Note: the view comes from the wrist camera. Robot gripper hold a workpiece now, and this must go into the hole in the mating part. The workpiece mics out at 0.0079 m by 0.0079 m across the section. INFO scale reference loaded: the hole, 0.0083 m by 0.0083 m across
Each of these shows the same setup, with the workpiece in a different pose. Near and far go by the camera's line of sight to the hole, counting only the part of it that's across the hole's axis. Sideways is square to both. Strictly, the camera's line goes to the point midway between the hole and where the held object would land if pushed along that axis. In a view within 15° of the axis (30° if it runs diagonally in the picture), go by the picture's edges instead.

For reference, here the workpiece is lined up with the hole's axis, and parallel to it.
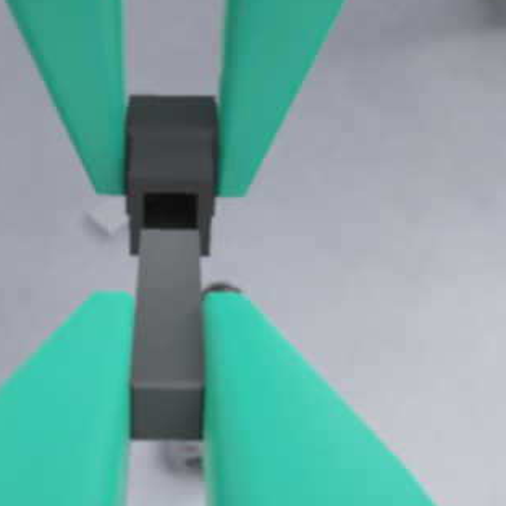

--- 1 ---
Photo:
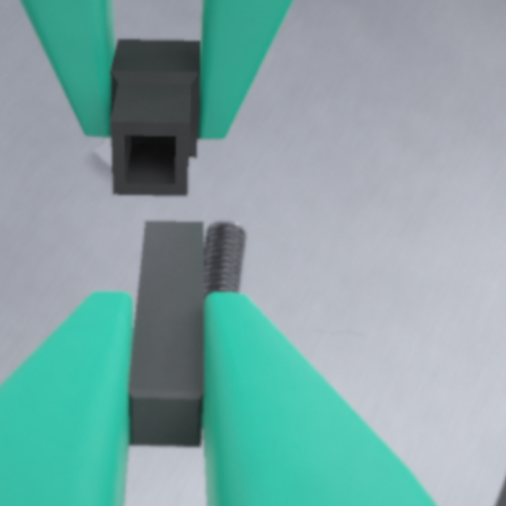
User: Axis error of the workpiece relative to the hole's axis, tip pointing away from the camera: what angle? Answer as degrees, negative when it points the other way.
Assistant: 0
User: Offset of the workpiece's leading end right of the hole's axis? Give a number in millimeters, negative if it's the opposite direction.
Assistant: 4.5
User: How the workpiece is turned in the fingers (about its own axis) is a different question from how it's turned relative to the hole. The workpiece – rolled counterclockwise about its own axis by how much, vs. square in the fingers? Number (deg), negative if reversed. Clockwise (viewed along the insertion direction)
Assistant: 0
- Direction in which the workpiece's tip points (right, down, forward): [0.04, -0.65, 0.76]
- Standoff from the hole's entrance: 26.2 mm

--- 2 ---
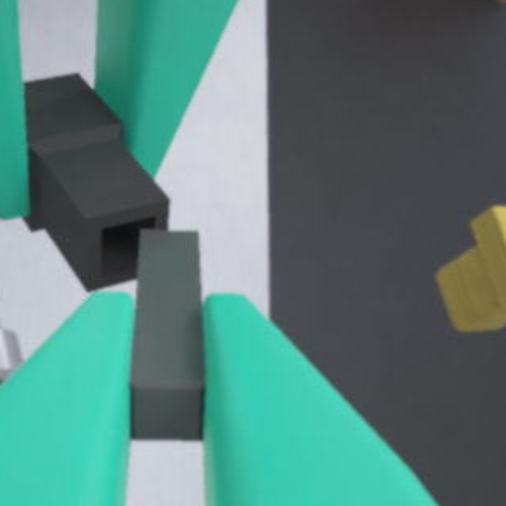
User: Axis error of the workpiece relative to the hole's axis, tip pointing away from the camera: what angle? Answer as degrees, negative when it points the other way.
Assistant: 25
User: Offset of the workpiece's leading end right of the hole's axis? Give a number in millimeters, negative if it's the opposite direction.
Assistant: 3.9
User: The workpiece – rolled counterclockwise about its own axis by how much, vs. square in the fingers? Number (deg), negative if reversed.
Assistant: 0
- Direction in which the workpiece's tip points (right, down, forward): [0.02, -0.59, 0.81]
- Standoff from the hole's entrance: 3.2 mm
